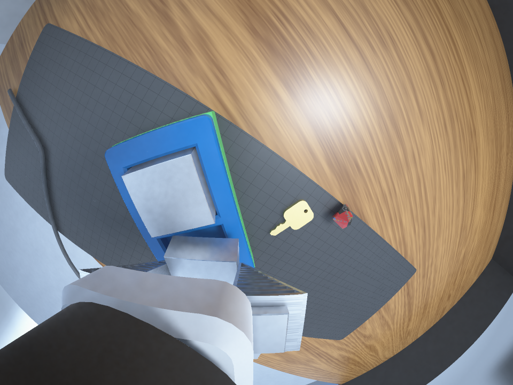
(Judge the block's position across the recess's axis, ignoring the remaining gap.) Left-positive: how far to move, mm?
7 mm
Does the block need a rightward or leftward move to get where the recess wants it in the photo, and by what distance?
Leftward, 7 mm
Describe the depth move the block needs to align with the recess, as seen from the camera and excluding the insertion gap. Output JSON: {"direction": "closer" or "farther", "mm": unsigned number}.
{"direction": "farther", "mm": 3}
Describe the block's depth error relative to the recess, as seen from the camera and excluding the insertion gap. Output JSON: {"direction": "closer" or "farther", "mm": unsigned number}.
{"direction": "closer", "mm": 3}
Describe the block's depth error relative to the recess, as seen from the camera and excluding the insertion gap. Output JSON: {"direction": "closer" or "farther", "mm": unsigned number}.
{"direction": "closer", "mm": 3}
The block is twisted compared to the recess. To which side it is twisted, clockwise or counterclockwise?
Clockwise
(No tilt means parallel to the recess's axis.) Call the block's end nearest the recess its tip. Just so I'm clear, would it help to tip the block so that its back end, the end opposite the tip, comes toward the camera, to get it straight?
Yes
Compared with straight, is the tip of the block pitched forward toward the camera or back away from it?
The tip is pitched forward toward the camera.
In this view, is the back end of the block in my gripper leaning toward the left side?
Yes
